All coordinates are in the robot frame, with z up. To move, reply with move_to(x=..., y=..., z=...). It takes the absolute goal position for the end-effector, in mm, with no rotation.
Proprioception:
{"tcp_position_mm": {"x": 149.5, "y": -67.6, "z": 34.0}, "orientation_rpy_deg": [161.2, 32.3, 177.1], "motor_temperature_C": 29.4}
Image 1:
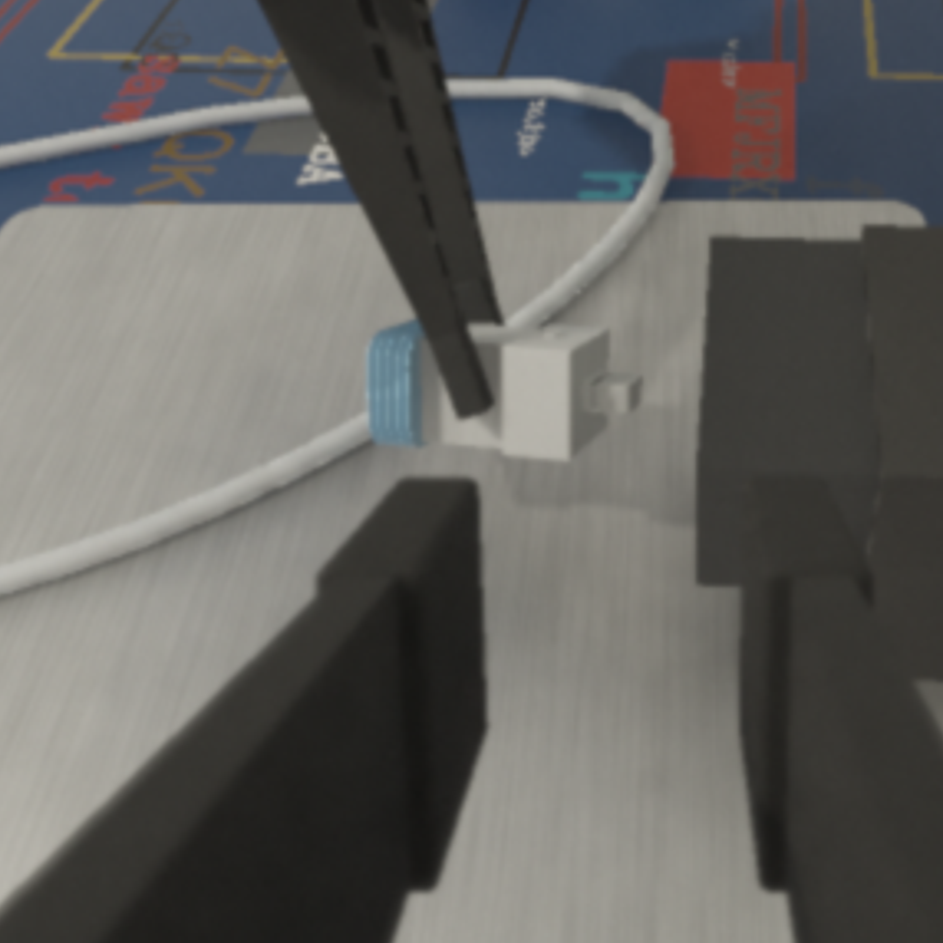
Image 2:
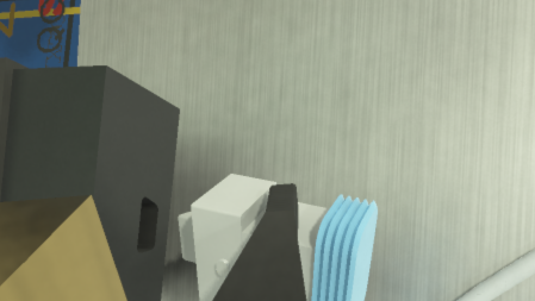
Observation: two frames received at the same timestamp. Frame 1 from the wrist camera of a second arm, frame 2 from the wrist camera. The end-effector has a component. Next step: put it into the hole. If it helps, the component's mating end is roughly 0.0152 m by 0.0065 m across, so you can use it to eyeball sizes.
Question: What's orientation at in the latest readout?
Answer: [161.2, 32.3, 177.1]
